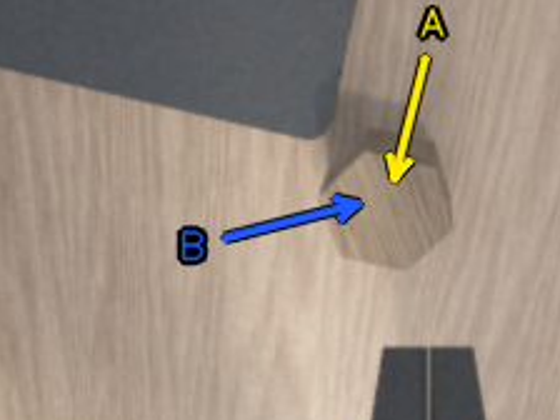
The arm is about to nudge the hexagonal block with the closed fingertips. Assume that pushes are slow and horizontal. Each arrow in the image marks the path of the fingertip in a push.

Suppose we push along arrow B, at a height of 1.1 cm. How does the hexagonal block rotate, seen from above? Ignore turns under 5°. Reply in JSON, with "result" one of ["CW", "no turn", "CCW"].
{"result": "no turn"}
